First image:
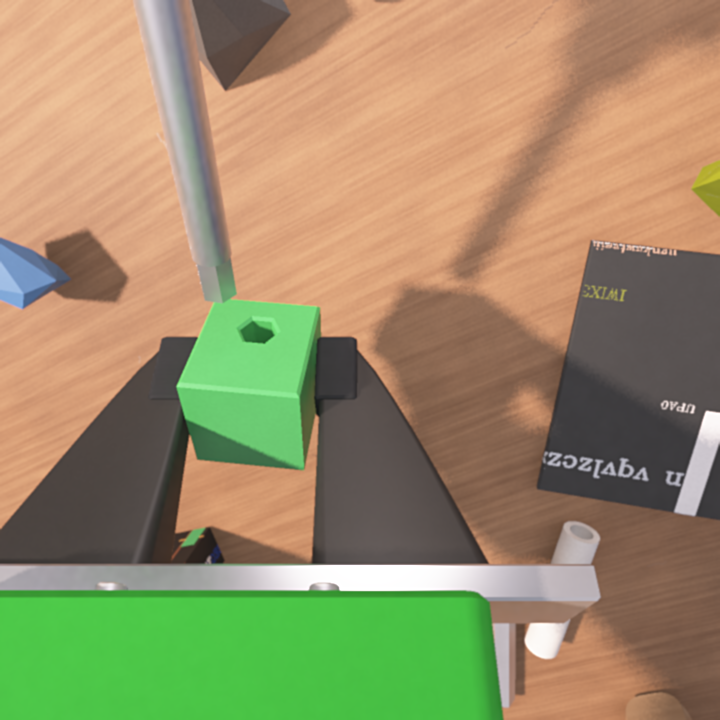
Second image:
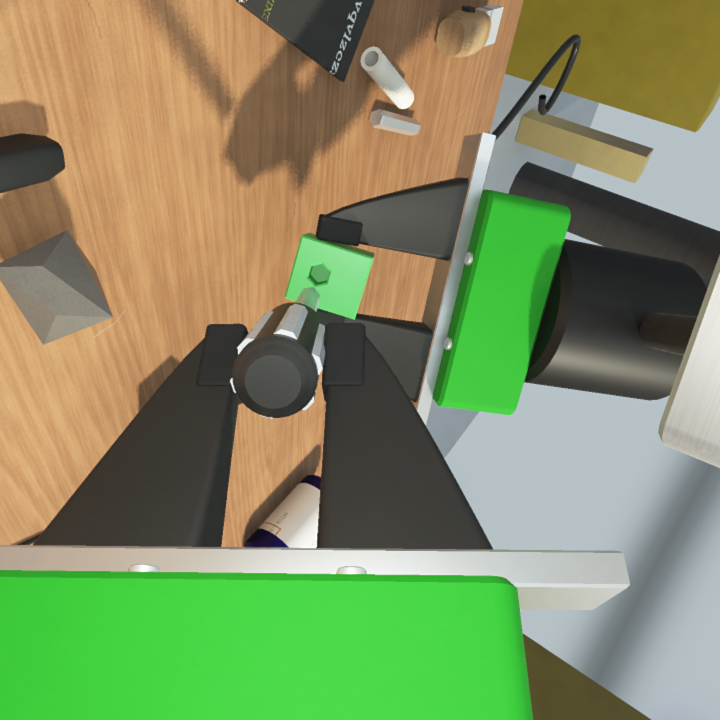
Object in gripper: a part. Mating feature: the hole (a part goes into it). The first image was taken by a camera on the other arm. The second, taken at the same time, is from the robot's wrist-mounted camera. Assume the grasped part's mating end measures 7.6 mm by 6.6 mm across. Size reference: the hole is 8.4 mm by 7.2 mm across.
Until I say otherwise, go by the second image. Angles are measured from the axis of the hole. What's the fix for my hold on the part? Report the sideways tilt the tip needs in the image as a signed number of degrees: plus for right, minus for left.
3°
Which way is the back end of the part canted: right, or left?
It's canted right.
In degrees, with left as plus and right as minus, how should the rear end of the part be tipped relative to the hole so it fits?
+3°
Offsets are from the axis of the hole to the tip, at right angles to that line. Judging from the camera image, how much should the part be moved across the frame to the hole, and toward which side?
2 mm toward the right
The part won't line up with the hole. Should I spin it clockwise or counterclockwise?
Spin it 5° counterclockwise.
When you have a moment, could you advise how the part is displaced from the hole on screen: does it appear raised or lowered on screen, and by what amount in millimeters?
Lowered, 7 mm
